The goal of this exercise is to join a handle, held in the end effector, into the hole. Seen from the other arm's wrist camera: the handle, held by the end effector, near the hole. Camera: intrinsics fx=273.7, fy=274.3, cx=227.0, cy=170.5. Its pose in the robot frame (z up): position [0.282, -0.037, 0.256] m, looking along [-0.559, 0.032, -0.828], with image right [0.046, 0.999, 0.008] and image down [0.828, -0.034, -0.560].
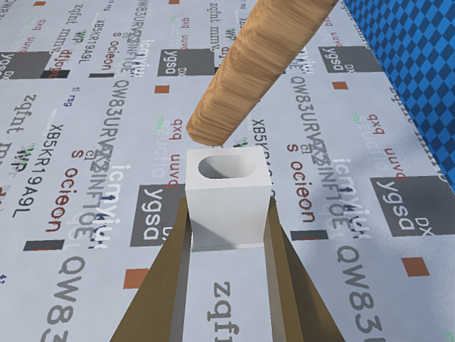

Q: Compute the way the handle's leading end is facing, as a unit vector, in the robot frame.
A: [-0.08, -0.44, -0.89]
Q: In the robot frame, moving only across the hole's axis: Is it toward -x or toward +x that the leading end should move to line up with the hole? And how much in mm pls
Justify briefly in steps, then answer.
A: Move to the right ≈ 8.6 mm, along [-0.02, 1.00, 0.00]
Move further from the camera ≈ -13.0 mm, along [-0.98, -0.02, -0.20]
x: 8.6 × -0.02 + -13.0 × -0.98 = 12.6 mm
So: 12.6 mm +x
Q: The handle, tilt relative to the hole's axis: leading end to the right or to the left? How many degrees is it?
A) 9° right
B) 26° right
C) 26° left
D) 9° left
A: C
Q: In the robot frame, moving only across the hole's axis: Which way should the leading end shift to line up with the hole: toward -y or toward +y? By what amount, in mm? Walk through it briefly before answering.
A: Move to the right ≈ 8.6 mm, along [-0.02, 1.00, 0.00]
Move further from the camera ≈ -13.0 mm, along [-0.98, -0.02, -0.20]
y: 8.6 × 1.0 + -13.0 × -0.02 = 8.9 mm
So: 8.9 mm +y
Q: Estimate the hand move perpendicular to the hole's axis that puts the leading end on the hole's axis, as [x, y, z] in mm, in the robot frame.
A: [12.5, 8.8, 2.5]
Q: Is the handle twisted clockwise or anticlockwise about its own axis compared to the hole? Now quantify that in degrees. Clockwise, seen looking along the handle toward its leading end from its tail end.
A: 3° clockwise
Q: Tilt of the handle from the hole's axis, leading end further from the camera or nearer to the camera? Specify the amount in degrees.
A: 17° further
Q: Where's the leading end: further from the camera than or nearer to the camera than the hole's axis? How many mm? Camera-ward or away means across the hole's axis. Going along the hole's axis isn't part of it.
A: 13.0 mm further
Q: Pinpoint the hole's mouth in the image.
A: [226, 166]
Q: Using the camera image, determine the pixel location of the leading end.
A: [202, 139]
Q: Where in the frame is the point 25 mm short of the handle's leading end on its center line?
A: [232, 95]
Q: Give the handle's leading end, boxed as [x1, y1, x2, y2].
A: [190, 132, 213, 146]
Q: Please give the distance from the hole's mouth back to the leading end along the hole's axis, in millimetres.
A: 2.4
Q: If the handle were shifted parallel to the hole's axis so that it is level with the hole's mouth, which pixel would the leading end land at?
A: [202, 144]
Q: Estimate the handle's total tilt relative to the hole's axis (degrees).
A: 30
